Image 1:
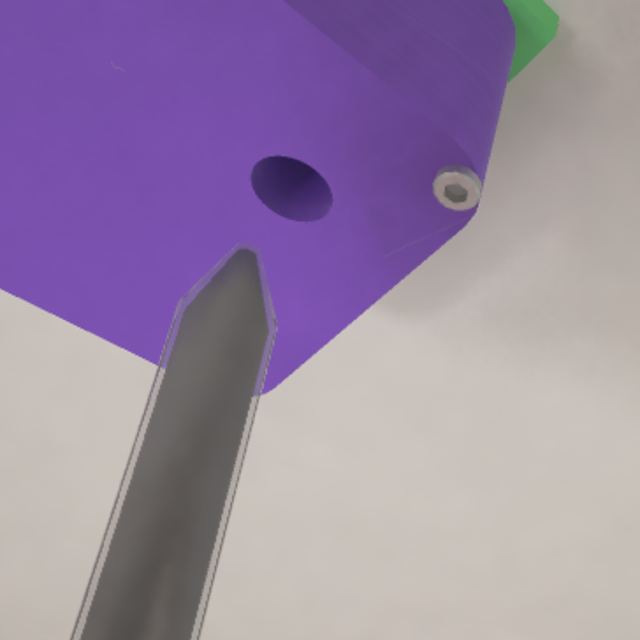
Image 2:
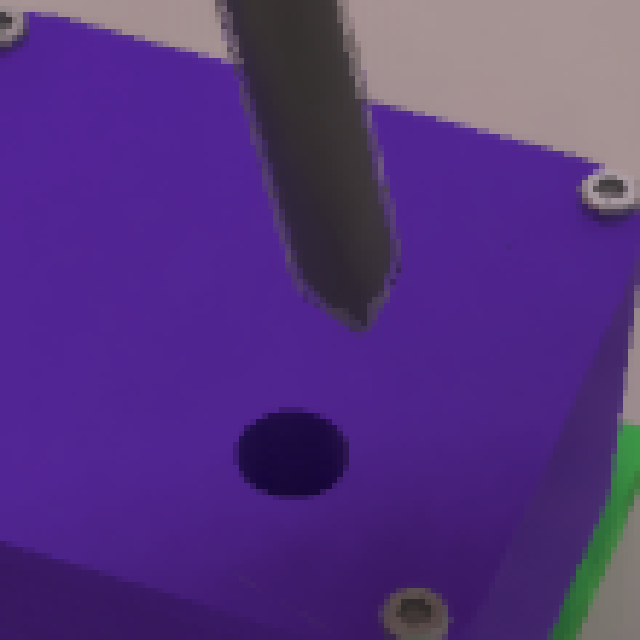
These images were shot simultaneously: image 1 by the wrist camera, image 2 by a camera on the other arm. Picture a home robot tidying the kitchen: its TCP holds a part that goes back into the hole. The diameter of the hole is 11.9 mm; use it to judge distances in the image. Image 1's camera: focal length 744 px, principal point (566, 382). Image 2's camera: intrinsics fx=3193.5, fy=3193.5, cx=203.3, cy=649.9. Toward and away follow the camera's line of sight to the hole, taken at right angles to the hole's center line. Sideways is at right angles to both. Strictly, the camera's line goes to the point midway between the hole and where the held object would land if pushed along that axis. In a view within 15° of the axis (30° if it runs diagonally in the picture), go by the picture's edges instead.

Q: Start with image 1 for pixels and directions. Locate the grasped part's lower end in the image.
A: (248, 248)
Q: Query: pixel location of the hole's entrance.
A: (292, 190)
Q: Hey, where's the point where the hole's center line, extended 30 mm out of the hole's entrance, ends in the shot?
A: (218, 343)
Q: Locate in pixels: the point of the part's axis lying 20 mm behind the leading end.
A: (206, 393)
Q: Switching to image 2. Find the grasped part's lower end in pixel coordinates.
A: (361, 322)
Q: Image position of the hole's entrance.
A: (292, 453)
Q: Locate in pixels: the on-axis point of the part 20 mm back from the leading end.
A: (329, 196)
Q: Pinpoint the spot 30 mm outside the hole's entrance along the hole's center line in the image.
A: (295, 250)
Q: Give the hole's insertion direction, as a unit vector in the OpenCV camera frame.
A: [0.01, 0.60, 0.80]
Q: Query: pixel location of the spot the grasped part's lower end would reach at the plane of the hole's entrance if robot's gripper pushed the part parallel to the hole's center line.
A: (356, 451)
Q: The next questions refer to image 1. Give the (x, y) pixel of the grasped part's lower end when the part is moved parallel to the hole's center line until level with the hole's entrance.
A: (295, 155)
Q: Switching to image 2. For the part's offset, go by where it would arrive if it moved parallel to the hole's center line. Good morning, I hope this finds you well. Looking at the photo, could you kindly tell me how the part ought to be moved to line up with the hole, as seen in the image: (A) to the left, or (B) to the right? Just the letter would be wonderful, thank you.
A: A
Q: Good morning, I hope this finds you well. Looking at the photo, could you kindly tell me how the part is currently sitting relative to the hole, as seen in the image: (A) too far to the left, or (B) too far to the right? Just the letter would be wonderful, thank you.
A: B
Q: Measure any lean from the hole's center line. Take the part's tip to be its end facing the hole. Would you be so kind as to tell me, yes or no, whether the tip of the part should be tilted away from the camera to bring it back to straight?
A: No
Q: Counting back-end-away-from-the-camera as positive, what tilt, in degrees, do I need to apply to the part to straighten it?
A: 7 degrees
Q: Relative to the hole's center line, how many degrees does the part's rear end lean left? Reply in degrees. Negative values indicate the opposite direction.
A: 10
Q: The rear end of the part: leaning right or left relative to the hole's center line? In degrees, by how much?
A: 10° left
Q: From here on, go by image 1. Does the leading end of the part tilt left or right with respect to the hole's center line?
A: left
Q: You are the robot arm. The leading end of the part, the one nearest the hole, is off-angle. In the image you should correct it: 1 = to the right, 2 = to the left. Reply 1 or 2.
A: 1
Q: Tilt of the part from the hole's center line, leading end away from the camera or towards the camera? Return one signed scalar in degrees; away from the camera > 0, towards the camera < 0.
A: -9
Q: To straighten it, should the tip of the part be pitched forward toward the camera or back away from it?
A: The tip should be pitched back away from the camera.
